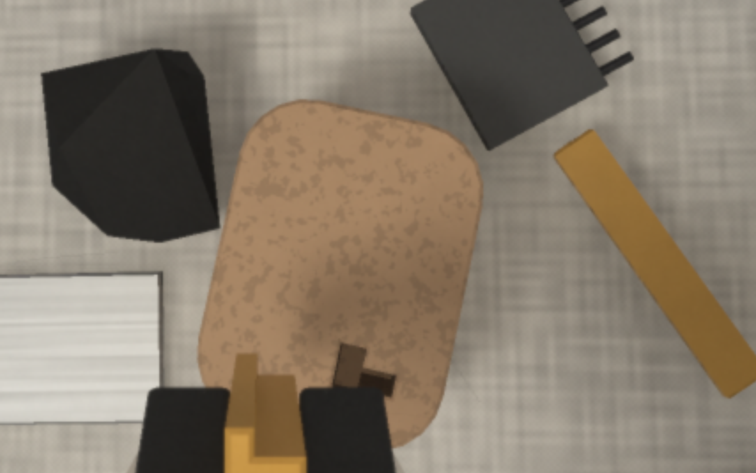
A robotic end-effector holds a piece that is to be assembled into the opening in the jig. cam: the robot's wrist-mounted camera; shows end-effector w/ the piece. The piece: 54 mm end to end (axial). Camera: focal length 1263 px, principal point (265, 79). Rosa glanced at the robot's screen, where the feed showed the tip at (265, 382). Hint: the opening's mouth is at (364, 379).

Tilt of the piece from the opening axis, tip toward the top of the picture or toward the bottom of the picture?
up

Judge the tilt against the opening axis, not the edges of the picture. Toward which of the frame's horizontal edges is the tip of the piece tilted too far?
Toward the top edge

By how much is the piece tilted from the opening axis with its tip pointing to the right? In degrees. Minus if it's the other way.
-5

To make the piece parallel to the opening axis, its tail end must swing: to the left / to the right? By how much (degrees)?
5° left

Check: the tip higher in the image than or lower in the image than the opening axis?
higher

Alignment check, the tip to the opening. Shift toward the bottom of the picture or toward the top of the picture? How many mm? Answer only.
2 mm down

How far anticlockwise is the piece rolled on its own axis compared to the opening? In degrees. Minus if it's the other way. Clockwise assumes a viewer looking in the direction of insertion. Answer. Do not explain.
12

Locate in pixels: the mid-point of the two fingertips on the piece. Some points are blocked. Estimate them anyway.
(265, 415)

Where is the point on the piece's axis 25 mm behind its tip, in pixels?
(265, 415)

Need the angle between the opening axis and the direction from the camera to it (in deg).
7

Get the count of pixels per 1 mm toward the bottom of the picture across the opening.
6.2

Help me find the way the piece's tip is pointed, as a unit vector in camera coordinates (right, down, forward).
[0.00, 0.06, 1.00]

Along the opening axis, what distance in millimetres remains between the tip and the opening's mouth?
Hard to tell when looking along the axis: about 10 to 32 mm. A look from the side would help.

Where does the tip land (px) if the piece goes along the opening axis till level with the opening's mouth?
(276, 368)
